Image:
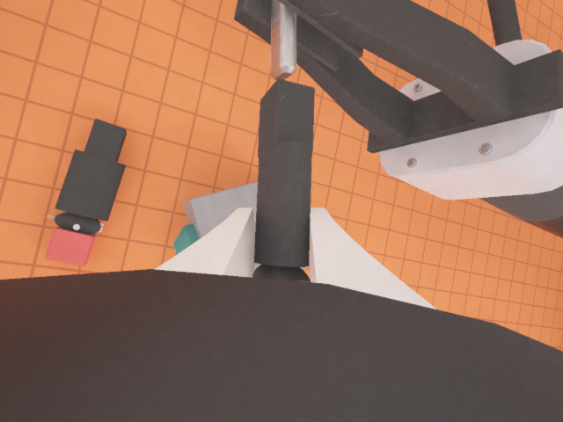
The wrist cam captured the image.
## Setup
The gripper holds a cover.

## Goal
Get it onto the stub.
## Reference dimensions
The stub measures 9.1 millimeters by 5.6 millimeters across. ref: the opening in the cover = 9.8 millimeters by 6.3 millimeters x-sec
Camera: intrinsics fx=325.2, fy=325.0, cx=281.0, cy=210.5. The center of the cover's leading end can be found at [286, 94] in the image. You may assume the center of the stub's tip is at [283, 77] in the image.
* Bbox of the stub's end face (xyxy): [275, 72, 291, 81]
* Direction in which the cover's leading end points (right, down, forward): [0.04, -0.99, 0.11]
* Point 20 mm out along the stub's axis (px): [282, 143]
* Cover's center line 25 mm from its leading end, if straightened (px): [285, 175]
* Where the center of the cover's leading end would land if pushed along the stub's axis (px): [286, 80]
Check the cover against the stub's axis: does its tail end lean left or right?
Left
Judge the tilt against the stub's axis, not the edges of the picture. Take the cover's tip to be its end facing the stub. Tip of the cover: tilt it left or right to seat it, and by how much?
Left by 2°
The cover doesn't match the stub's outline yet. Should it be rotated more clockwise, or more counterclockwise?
It should be rotated more clockwise.
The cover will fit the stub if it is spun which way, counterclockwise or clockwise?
clockwise
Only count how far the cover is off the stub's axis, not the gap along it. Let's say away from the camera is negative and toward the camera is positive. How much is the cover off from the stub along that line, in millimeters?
-2 mm
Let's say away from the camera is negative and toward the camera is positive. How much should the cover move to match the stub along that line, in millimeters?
+2 mm
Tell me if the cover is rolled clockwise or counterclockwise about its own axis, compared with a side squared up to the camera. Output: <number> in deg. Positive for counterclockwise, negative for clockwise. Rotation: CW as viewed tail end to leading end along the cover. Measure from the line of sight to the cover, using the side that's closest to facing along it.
-23
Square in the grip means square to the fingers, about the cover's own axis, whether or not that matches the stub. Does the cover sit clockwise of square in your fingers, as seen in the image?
Yes
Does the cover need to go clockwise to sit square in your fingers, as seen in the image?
No
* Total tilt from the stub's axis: 3°
